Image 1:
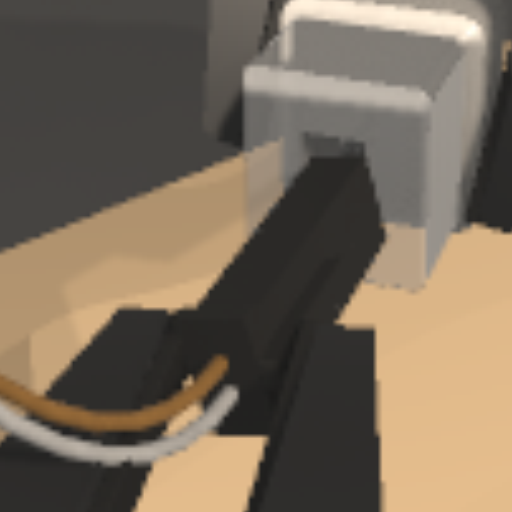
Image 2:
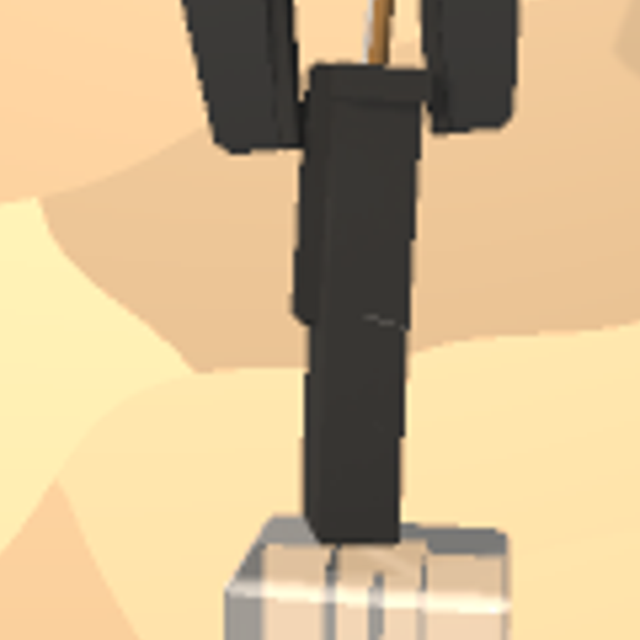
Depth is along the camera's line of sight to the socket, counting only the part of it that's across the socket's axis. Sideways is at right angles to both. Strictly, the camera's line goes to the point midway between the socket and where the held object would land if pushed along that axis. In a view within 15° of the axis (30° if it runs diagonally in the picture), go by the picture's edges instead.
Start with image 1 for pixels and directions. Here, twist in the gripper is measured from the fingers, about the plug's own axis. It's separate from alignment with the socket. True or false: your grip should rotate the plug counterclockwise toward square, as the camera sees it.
False
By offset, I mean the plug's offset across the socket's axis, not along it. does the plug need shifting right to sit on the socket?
no
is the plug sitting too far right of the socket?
yes
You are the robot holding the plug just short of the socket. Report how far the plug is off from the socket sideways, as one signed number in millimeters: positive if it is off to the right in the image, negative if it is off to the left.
+1.9 mm
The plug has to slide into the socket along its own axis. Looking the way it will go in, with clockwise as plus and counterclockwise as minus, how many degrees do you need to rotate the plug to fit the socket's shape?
+14°
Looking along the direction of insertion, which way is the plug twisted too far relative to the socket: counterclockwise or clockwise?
counterclockwise
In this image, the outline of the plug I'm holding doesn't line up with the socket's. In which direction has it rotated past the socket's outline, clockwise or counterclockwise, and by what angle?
Counterclockwise, 14°.
